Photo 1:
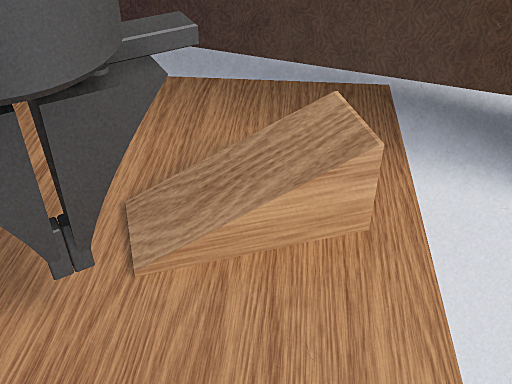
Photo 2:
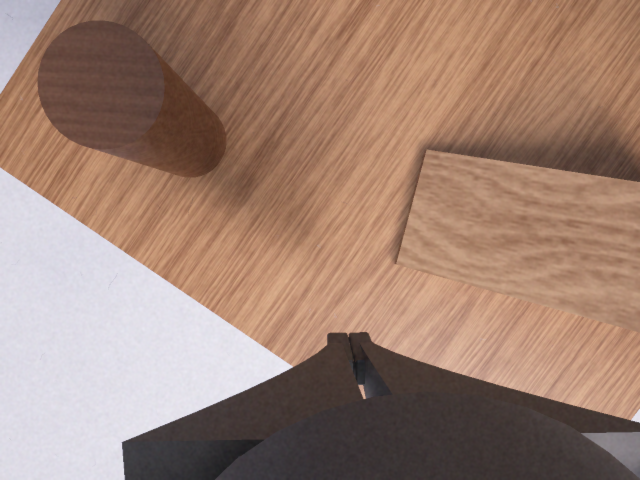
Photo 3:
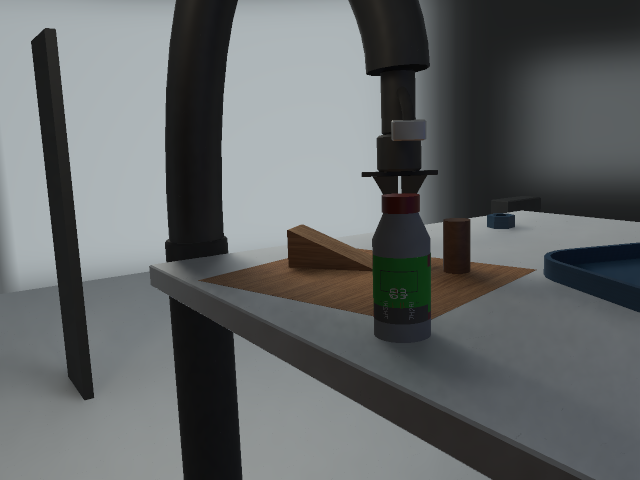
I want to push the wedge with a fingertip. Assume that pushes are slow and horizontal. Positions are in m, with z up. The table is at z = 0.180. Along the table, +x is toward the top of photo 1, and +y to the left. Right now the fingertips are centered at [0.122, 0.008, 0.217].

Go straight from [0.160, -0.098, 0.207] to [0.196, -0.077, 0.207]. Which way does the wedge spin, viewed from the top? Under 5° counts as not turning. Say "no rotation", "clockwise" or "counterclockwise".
counterclockwise
